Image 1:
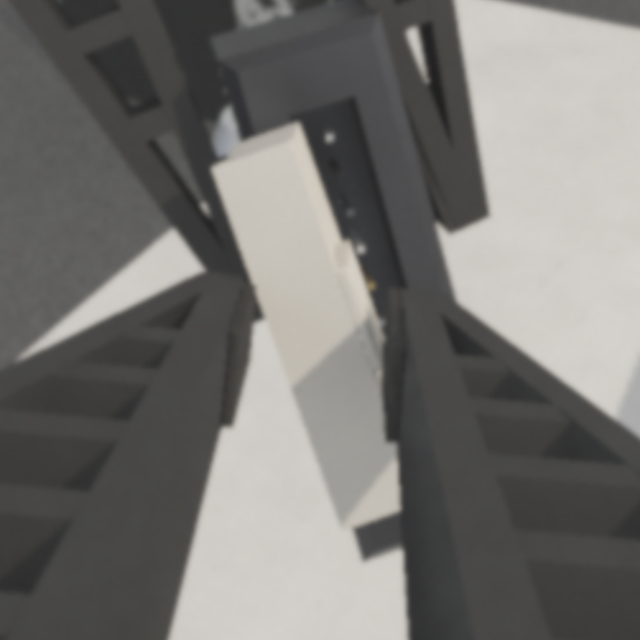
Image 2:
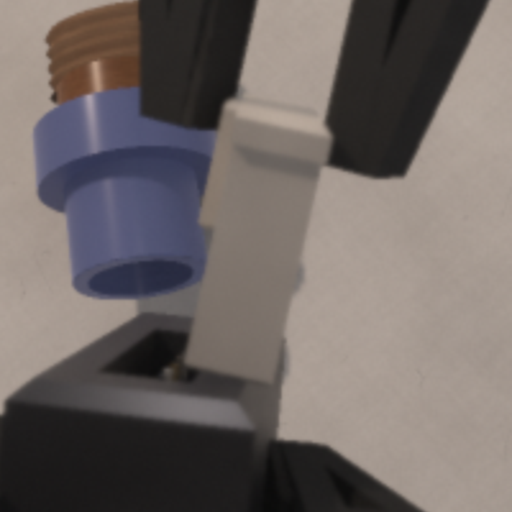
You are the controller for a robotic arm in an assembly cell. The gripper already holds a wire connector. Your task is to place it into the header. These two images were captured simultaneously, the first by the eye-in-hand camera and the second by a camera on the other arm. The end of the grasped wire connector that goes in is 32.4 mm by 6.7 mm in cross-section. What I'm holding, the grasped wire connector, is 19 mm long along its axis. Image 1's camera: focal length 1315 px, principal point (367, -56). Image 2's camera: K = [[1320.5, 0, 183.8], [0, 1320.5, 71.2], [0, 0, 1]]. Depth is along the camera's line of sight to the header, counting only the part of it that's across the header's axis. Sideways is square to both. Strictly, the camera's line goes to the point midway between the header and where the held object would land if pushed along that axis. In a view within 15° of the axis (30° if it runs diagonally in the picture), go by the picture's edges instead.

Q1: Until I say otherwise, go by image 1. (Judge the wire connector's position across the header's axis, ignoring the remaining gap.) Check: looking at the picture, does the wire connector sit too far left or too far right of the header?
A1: Too far left
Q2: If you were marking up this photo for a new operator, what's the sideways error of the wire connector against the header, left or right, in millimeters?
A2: Left, 5 mm
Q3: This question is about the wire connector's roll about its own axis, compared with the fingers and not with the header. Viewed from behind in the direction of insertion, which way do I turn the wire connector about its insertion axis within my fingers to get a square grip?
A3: Clockwise
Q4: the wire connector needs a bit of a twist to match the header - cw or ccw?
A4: cw
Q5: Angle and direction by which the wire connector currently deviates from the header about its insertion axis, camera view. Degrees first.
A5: 4.1° counterclockwise
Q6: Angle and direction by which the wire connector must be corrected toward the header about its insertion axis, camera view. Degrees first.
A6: 4.1° clockwise
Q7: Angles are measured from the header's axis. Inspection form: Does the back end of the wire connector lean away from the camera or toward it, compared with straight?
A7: The back end leans 7.8° toward the camera.
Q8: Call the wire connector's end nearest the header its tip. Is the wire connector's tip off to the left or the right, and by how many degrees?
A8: The right, 6.4°
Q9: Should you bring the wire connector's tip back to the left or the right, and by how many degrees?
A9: The left, 6.4°
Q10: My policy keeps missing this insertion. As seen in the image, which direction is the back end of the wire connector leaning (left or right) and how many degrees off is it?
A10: Left, 6.4 degrees
